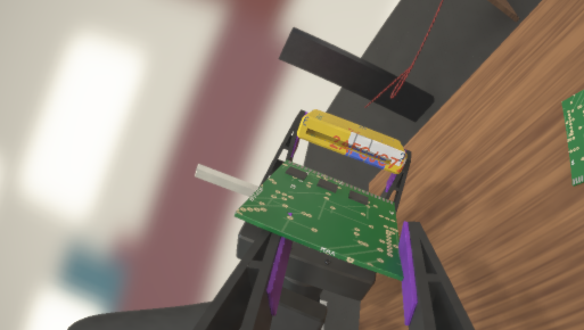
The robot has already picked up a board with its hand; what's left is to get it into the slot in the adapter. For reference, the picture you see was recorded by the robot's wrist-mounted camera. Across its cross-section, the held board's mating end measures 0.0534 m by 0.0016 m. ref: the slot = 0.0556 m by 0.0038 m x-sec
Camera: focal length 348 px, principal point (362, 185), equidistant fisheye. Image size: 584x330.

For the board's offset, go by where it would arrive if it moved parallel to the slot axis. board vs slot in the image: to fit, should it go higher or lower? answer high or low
high

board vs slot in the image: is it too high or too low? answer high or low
low

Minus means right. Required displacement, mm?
-1.8 mm

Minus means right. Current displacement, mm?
1.8 mm

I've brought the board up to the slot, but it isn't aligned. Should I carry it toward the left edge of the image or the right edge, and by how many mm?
The right edge, 1.8 mm

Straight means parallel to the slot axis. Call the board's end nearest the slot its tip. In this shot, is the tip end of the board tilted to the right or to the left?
It's tilted to the right.

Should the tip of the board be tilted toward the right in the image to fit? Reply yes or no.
no

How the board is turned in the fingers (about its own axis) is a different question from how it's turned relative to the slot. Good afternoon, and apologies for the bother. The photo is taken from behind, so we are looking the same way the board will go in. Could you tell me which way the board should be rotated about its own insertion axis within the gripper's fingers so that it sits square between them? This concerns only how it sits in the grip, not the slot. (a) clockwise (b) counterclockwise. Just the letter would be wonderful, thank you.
b
